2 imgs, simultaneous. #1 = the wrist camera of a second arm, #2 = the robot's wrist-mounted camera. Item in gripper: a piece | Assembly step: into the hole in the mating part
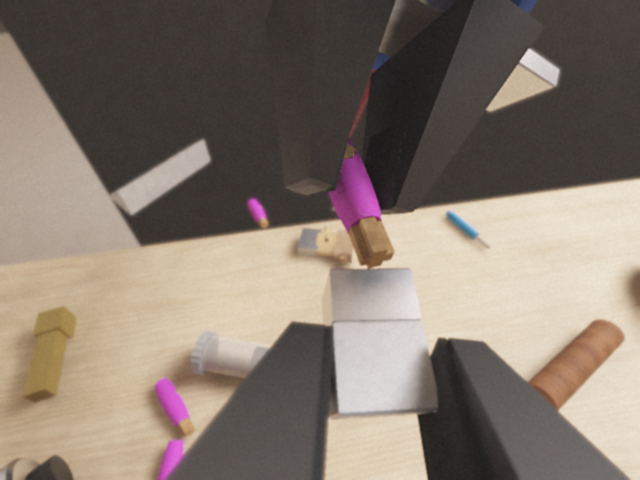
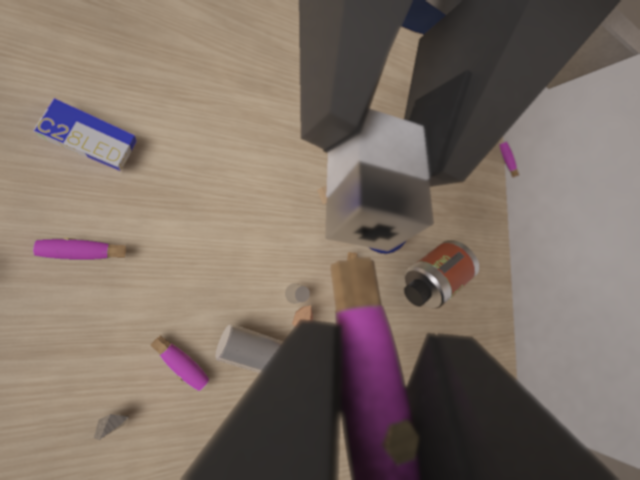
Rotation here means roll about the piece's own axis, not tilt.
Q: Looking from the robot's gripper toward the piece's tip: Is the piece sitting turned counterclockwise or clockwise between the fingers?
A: clockwise
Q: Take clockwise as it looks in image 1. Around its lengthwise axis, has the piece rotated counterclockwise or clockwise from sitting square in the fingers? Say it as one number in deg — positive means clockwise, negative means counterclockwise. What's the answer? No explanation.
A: -25
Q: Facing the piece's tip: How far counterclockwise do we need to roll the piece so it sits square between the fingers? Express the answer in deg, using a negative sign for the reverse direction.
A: -25
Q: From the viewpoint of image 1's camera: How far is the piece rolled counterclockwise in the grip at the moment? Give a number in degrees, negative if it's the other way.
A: 25
